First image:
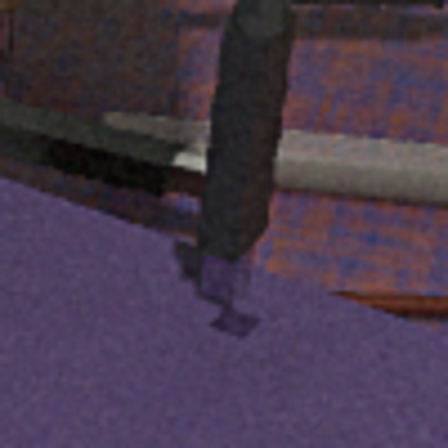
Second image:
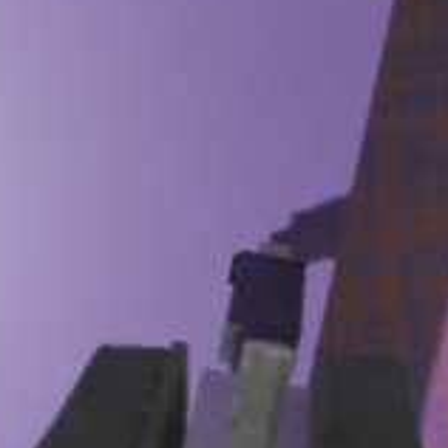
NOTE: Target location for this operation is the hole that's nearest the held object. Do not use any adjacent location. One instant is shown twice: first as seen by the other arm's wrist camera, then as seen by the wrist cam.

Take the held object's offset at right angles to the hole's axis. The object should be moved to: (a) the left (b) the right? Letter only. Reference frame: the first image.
b
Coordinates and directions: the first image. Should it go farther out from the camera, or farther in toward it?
Farther in toward the camera, 3.4 mm.
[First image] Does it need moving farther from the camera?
No.
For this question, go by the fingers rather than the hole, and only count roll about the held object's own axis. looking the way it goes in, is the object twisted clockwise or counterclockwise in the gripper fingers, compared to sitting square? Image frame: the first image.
clockwise
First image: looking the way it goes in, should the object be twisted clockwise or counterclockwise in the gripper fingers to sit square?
counterclockwise
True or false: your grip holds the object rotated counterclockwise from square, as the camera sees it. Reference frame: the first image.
False
